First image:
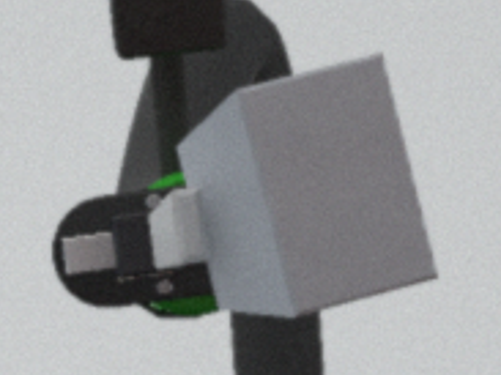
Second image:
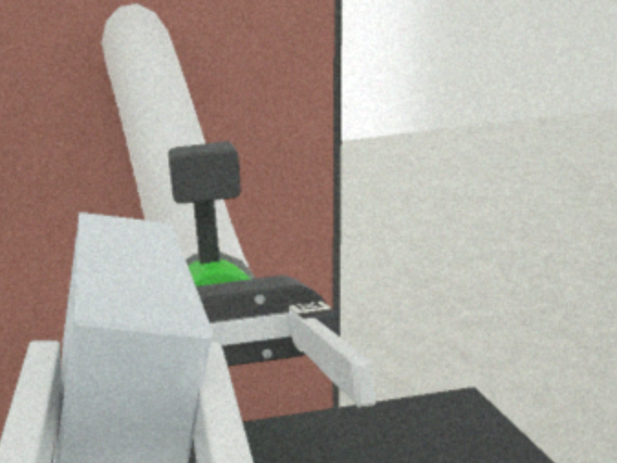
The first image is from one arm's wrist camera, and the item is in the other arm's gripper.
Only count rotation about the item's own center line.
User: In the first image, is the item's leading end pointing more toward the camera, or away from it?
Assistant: Toward
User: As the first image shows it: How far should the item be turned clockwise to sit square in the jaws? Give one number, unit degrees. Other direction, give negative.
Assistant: 7
